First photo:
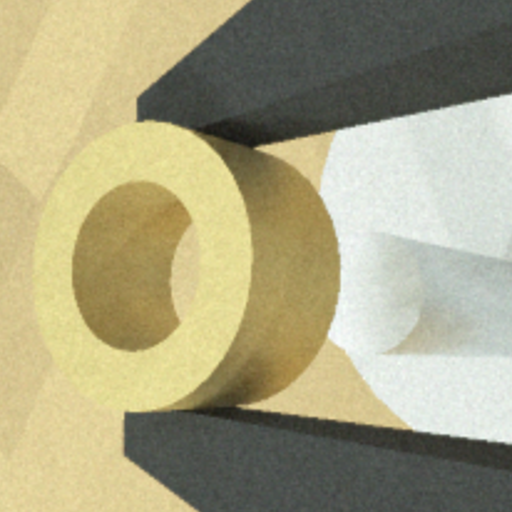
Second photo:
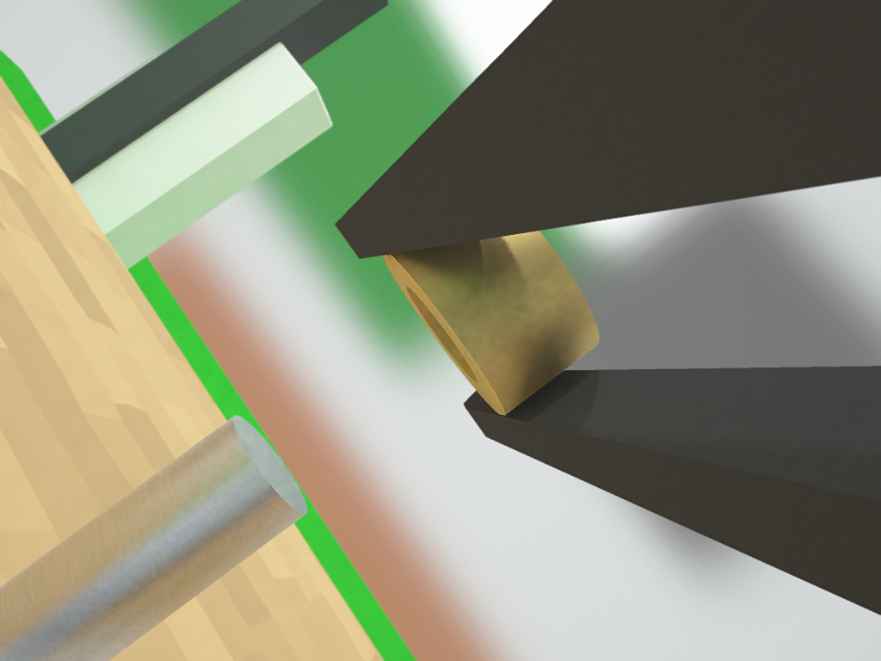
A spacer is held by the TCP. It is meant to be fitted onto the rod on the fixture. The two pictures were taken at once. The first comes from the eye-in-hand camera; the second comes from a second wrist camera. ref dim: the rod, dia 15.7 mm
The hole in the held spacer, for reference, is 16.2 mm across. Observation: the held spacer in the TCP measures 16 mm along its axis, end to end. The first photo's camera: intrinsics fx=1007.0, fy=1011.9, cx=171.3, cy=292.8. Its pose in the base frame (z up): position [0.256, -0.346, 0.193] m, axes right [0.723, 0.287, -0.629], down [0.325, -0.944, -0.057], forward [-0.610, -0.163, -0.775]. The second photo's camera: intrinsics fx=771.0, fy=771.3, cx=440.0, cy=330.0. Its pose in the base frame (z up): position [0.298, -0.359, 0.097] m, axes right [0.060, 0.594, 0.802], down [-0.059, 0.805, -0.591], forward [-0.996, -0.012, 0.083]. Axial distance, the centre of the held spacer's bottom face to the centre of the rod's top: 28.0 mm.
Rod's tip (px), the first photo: [366, 292]
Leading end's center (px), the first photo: [229, 277]
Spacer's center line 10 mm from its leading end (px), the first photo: [170, 270]
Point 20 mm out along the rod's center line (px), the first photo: [281, 282]
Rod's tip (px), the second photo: [270, 464]
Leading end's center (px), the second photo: [441, 334]
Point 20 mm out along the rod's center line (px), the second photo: [395, 372]
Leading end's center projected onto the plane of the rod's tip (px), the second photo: [270, 460]
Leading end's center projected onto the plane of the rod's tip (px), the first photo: [357, 292]
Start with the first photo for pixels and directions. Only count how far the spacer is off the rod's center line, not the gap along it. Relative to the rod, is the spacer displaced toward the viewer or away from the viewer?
Away from the viewer
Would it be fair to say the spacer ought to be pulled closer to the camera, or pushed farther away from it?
pulled
